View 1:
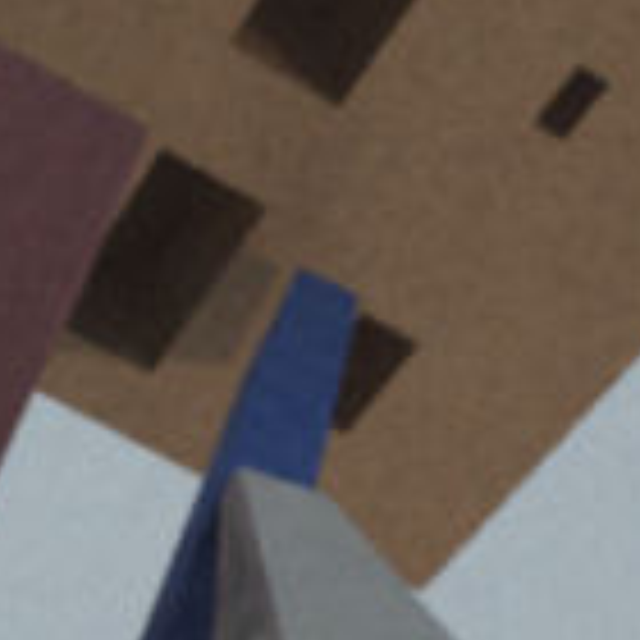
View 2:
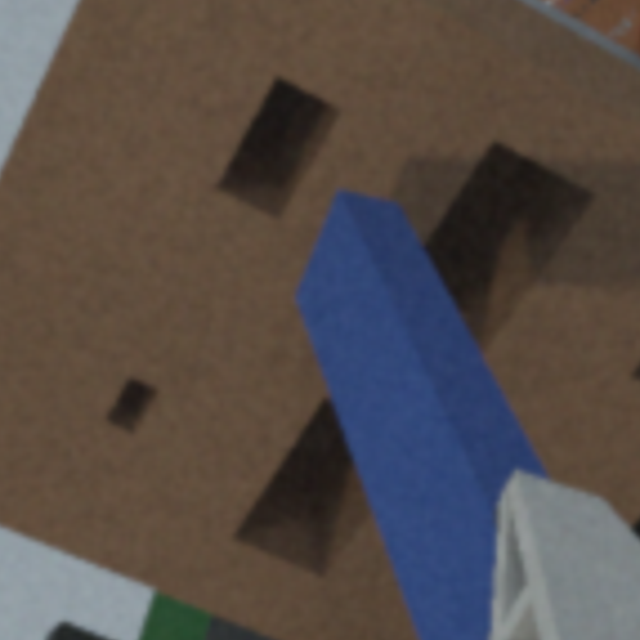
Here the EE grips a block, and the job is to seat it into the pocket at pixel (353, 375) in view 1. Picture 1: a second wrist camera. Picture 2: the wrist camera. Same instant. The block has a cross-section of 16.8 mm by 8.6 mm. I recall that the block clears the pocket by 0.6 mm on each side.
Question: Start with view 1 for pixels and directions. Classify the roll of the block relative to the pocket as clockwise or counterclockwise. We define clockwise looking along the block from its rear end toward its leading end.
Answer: counterclockwise

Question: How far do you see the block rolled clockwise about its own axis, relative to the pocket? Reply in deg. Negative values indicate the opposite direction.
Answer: -9

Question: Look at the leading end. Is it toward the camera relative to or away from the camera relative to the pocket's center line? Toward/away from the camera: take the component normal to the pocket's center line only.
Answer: toward

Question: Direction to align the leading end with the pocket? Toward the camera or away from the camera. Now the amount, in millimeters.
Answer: away, 13 mm

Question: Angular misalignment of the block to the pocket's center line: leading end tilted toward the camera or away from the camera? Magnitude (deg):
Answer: away, 8°

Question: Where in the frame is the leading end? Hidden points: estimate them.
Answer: (302, 330)

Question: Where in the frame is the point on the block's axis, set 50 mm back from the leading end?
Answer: (242, 516)

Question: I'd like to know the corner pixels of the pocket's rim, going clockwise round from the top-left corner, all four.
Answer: (362, 311), (420, 344), (345, 436), (288, 405)

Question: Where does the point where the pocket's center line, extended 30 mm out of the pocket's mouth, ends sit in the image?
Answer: (384, 497)

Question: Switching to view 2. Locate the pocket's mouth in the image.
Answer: (278, 149)

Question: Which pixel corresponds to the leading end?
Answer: (344, 247)

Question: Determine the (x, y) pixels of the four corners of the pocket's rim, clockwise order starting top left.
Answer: (276, 75), (343, 110), (279, 219), (215, 187)

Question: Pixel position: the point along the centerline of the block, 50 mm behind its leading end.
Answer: (455, 495)

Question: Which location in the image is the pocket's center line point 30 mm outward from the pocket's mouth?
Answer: (269, 247)

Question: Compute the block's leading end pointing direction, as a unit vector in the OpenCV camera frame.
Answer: [-0.21, -0.55, 0.81]

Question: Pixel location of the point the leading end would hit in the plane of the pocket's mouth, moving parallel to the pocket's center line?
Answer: (343, 223)

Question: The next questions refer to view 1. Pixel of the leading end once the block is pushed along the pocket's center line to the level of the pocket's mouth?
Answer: (297, 305)

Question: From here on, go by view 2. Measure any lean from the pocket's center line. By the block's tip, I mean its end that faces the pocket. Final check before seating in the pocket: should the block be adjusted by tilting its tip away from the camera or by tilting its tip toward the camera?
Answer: It should be adjusted by tilting its tip 5° away from the camera.

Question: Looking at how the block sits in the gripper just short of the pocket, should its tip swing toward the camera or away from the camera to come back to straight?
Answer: Its tip should swing 5° away from the camera.
